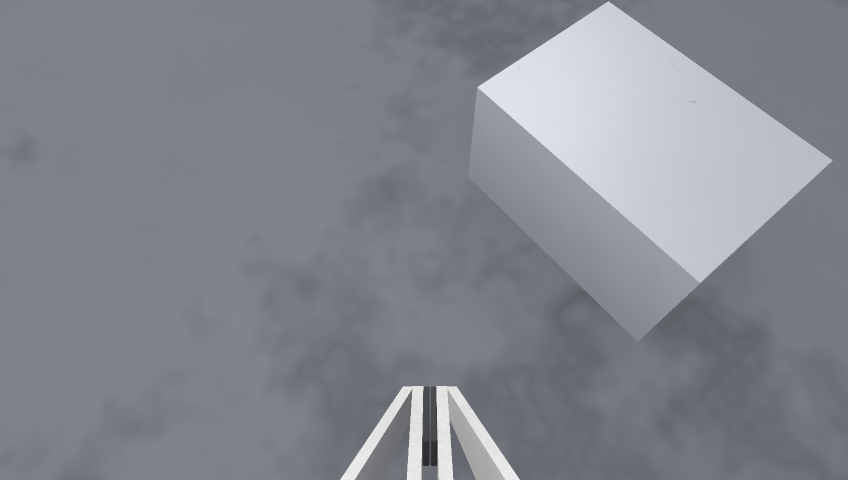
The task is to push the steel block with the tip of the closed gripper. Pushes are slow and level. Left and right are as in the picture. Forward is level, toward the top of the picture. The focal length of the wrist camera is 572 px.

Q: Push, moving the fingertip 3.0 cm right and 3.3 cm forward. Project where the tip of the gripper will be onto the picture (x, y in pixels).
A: [579, 227]

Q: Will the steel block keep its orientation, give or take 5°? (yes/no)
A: yes
